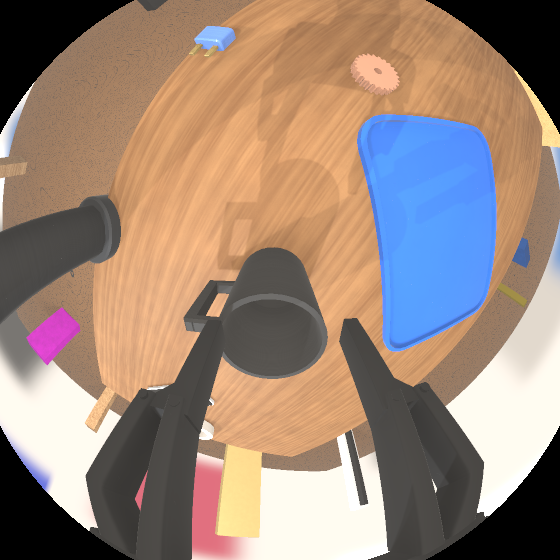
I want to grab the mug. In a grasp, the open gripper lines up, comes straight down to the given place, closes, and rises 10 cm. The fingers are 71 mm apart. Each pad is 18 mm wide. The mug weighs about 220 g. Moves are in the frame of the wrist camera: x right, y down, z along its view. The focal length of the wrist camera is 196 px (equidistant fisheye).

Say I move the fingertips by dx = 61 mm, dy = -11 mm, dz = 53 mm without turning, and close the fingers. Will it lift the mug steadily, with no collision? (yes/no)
no
